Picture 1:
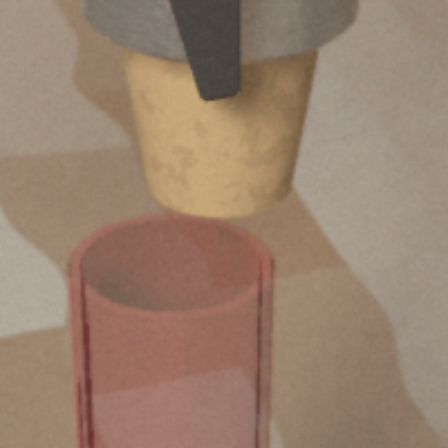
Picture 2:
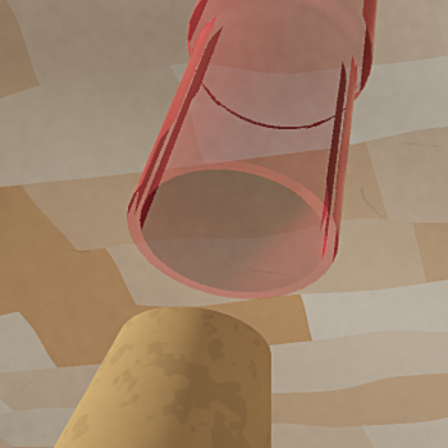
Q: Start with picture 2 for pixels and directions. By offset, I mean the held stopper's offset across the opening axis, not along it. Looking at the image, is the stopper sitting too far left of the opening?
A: Yes

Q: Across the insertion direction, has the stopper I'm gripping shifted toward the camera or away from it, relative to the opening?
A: It has shifted away from the camera.
